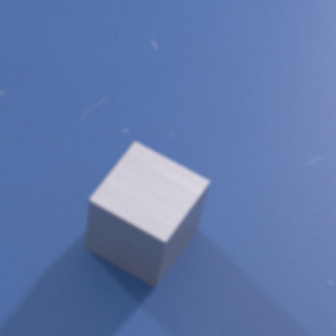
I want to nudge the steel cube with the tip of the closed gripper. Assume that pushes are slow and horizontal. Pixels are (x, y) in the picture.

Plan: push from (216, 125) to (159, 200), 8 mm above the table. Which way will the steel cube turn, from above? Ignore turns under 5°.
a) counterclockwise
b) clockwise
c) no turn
c
